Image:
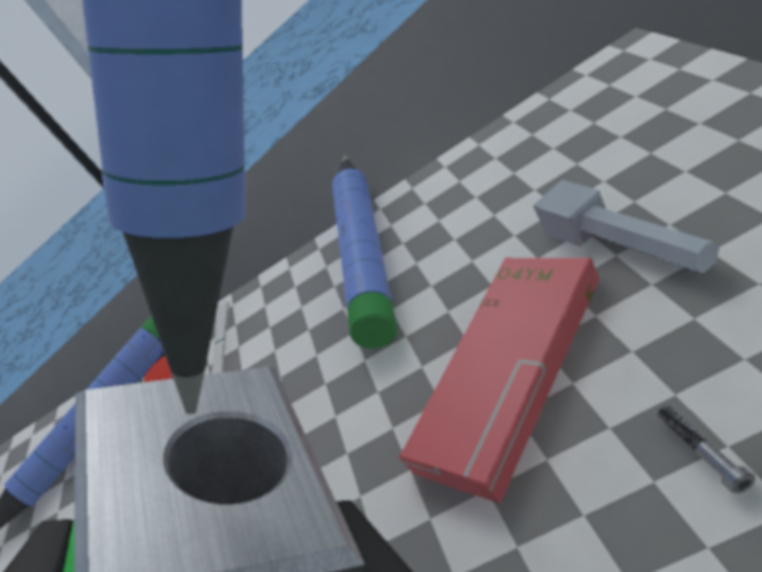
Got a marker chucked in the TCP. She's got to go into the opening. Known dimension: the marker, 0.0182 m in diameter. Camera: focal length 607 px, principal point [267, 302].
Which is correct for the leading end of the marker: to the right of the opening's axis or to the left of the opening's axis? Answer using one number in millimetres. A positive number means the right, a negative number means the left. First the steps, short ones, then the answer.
Leading end at [190, 411], opening at [228, 453]
Gap along the axis ≈ 11.8 mm
Pushed straight in, it lands at [192, 465]
Its miss has a component of 35.7 px to the left
Scale that way ≈ 5.94 px/mm
Offset = 35.7 / 5.94 = 6.0 mm
So: -6.0
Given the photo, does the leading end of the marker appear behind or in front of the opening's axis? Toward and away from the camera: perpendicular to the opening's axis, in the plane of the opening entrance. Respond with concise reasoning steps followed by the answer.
Leading end at [190, 411], opening at [228, 453]
Gap along the axis ≈ 11.8 mm
Pushed straight in, it lands at [192, 465]
Its miss has a component of 10.4 px toward the viewer
Scale that way ≈ 4.32 px/mm
Offset = 10.4 / 4.32 = 2.4 mm
So: In front
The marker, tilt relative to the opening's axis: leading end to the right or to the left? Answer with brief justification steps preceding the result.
Leading end at [190, 411]
50 mm back along its center line: [168, 72]
If it were straight, that would be at [180, 77]
The difference has a component of 13.5 px to the left
At about 8.54 px/mm, that's 13.5 / 8.54 = 1.6 mm
Its tail end leans asin(1.6 / 50) = 2° that way, so its leading end points to the right
So: Right
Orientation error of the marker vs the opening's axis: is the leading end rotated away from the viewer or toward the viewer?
Toward
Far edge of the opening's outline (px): [226, 414]
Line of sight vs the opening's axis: 45°
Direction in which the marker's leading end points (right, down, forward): [0.00, 0.90, 0.43]
